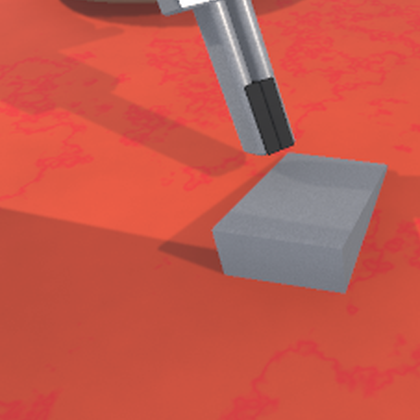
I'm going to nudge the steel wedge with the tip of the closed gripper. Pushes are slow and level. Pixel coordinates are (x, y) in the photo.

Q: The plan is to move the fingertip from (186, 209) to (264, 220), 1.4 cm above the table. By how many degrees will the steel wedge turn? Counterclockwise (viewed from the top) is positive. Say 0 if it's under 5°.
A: 20
